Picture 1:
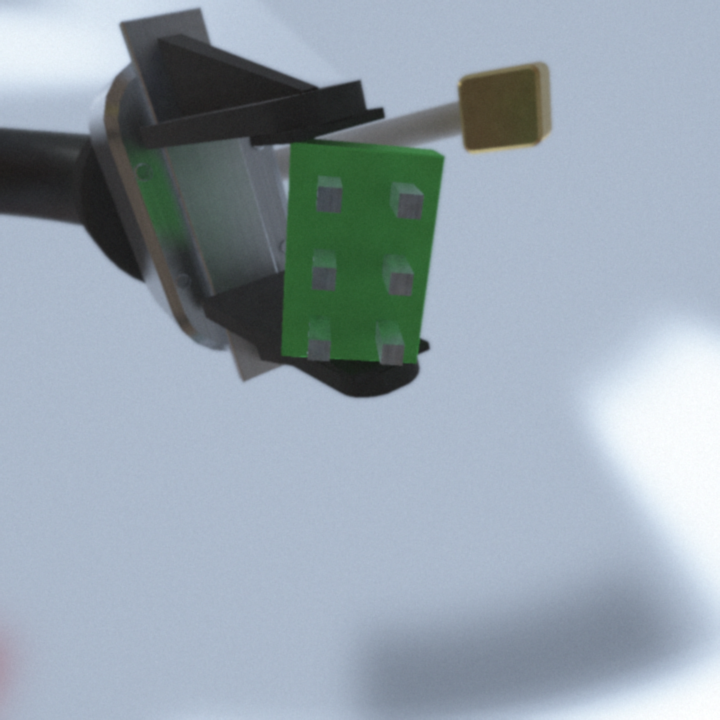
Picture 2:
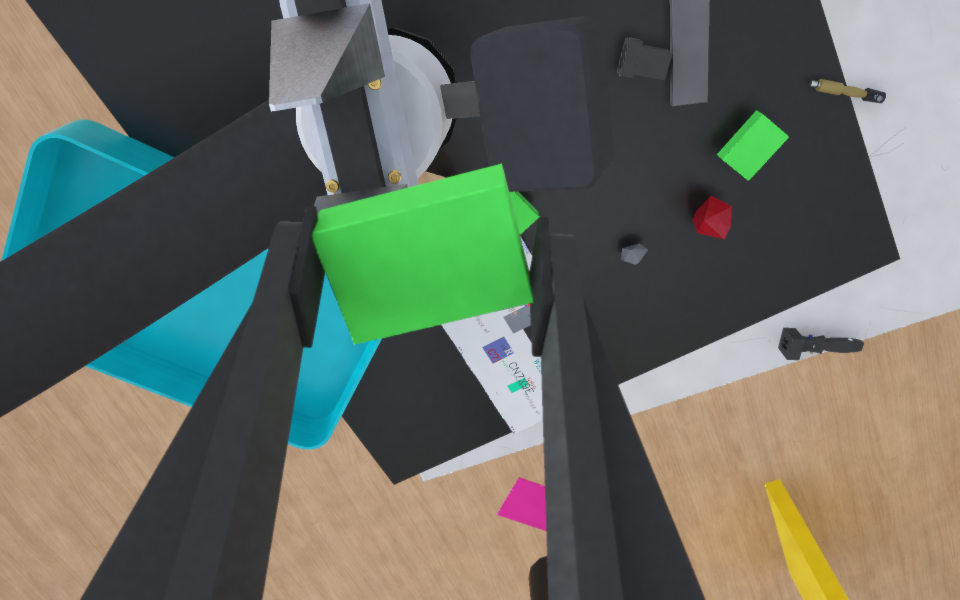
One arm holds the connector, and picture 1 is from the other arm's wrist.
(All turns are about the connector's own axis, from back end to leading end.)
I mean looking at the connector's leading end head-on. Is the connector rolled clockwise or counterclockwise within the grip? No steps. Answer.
Clockwise
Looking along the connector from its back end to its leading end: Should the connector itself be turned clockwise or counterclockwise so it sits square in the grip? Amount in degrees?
Clockwise, 18 deg
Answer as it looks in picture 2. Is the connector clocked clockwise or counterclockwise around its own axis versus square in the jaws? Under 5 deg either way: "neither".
Counterclockwise
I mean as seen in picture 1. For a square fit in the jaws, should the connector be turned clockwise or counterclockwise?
Counterclockwise
